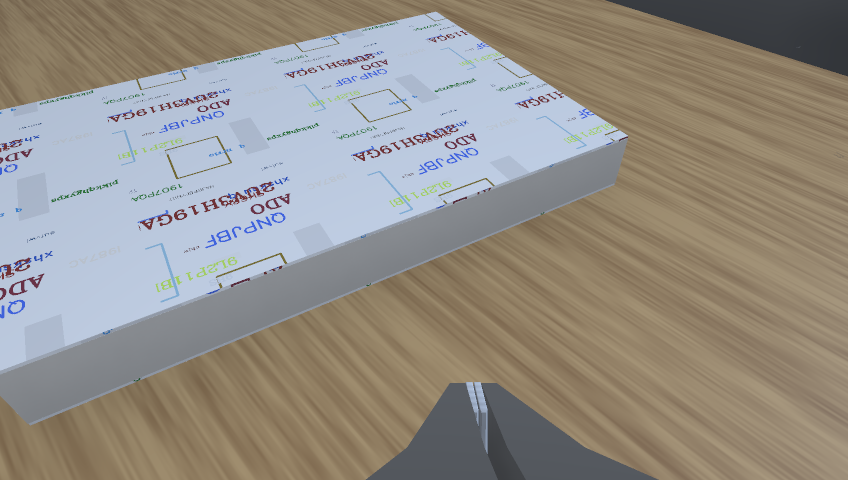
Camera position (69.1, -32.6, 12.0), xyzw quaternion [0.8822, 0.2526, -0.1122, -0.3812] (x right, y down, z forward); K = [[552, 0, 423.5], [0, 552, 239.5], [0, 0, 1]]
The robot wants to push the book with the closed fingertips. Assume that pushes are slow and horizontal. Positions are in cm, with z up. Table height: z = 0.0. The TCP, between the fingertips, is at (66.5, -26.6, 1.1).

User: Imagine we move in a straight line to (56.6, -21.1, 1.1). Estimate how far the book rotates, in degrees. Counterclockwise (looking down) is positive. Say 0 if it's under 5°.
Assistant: 0
